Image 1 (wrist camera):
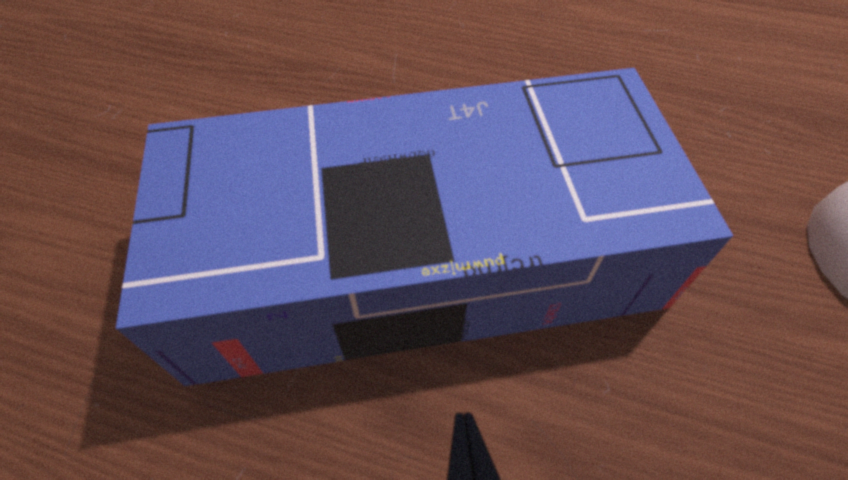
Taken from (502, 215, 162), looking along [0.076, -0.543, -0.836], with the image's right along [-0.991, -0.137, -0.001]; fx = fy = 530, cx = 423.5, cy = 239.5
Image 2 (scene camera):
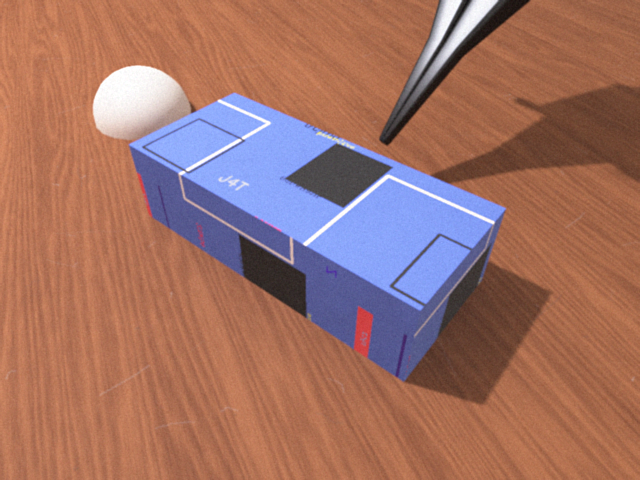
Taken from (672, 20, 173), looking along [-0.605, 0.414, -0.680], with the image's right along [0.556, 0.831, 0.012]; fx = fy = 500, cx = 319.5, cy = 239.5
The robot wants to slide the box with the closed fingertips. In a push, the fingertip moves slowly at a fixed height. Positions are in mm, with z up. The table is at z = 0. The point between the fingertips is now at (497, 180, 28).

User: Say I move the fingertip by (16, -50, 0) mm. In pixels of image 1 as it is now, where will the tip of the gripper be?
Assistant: (424, 245)

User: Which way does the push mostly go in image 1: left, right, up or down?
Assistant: up

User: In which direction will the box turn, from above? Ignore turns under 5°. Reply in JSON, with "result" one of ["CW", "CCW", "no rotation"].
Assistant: {"result": "no rotation"}

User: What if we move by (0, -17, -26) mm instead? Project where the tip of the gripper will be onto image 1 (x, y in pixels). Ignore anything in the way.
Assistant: (463, 387)

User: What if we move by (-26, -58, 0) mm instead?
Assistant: (568, 240)

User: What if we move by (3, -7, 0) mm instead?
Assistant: (455, 390)

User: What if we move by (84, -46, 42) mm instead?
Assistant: (144, 130)
